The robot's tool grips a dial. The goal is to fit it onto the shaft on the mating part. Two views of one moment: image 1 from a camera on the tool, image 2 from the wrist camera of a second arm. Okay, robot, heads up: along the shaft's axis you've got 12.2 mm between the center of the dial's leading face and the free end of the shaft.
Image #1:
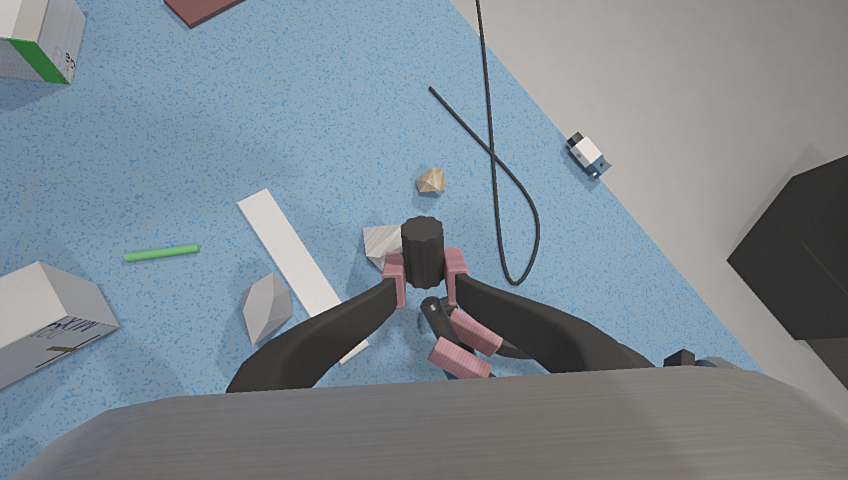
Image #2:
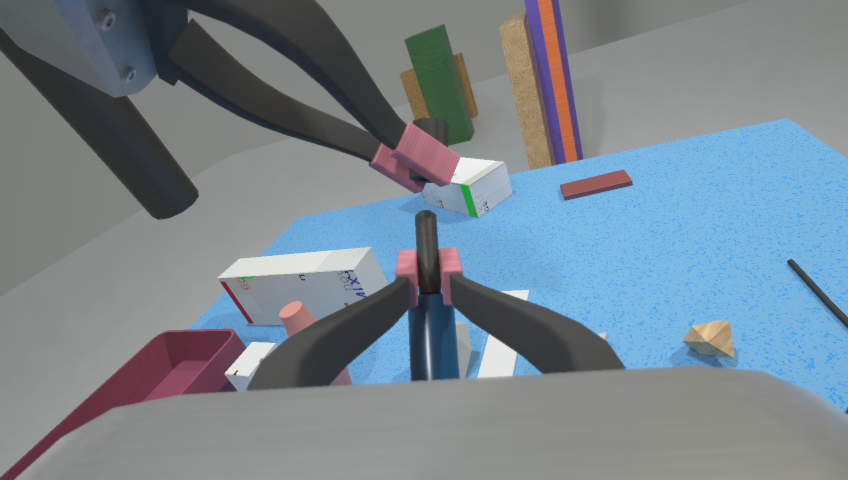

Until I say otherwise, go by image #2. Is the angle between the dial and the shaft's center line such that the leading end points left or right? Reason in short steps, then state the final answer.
Leading end at [427, 179]
20 mm back along its center line: [430, 126]
If it were straight, that would be at [424, 133]
The difference has a component of 5.6 px right
At about 2.62 px/mm, that's 5.6 / 2.62 = 2.1 mm
Its tail end leans asin(2.1 / 20) = 6° that way, so its leading end points left
Answer: Left
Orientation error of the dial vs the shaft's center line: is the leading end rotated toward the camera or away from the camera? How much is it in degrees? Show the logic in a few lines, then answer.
Leading end at [427, 179]
20 mm back along its center line: [430, 126]
If it were straight, that would be at [424, 133]
The difference has a component of 8.7 px toward the camera
At about 1.54 px/mm, that's 8.7 / 1.54 = 5.6 mm
Its tail end leans asin(5.6 / 20) = 16° that way, so its leading end points away from the camera
Answer: 16° away
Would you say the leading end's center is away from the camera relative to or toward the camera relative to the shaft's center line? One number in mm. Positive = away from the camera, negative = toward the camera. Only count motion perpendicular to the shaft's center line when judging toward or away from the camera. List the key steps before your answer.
Image #2: leading end at [427, 179], shaft at [425, 212]
Image #1: leading end at [425, 275], shaft at [428, 301]
Let g be the gap along the axis, d the offset away from image #2's camera, and s the offset to the right in image #2
s ≈ 1.6 mm
In image #2 it looks 12.3 mm out along the axis: 0.92 g - 0.4 d = 12.3
In image #1 it looks 8.5 mm out along the axis: 0.75 g + 0.48 d + 0.46 s = 8.5
Solving: g = 12.1 mm, d = -2.8 mm
Answer: -2.8
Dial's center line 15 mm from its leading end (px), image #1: [422, 242]
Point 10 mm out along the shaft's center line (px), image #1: [418, 282]
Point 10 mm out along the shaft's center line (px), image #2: [423, 188]
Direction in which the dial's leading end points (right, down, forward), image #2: [-0.05, 1.00, -0.06]
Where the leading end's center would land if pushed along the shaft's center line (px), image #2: [429, 209]
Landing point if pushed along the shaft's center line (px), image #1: [436, 298]
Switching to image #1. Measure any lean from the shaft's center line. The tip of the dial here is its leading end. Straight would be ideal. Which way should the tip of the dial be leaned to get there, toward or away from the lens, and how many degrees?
Toward the lens, 8°
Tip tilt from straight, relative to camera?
8° away from the camera.
